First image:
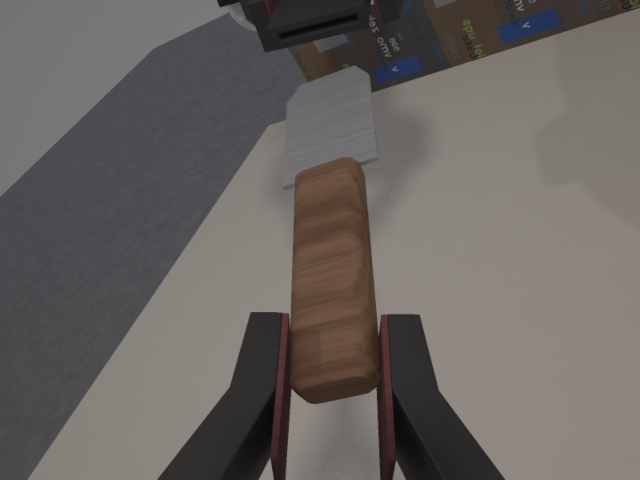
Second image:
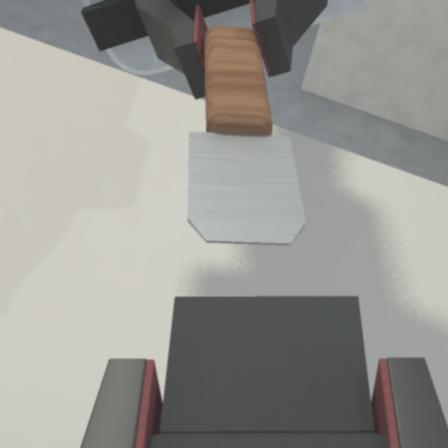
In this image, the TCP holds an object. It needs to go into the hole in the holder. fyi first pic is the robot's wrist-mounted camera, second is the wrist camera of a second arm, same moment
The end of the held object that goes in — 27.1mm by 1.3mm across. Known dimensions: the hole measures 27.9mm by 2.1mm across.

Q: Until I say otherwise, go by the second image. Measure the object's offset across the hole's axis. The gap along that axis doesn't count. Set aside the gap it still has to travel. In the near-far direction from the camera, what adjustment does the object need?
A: Move it nearer the camera.
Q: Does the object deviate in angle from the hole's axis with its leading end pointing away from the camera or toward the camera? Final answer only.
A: toward
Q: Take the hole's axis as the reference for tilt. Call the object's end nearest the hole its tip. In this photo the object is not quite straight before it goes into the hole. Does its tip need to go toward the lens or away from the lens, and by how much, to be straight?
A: Away from the lens, 6°
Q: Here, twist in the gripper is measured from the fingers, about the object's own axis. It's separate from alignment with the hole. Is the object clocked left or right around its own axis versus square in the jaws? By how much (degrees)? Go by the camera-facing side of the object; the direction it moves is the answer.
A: 22° right
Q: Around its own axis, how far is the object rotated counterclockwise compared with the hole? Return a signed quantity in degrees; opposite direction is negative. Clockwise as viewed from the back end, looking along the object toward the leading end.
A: 6
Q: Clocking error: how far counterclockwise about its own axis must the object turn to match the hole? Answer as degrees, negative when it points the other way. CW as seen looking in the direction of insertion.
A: -6
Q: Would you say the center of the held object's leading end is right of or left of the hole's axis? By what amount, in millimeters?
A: 3.7 mm left
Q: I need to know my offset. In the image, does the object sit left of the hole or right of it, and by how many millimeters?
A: Left of it, 3.7 mm
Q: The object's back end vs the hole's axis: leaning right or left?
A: left
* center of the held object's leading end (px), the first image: (327, 76)
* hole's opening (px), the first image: (317, 28)
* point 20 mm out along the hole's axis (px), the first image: (311, 54)
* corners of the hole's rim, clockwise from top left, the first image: (278, 35), (356, 15), (357, 21), (280, 40)
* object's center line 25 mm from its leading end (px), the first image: (328, 123)
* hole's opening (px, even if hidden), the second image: (266, 309)
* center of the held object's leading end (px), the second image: (248, 243)
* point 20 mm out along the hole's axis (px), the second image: (266, 237)
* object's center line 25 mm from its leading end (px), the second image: (243, 181)
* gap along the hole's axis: 24.7 mm
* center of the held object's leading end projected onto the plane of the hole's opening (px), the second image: (247, 330)
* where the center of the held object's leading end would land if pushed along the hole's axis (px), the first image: (333, 42)
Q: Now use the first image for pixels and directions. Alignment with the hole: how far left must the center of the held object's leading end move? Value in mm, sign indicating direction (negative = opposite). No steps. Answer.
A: 6.2
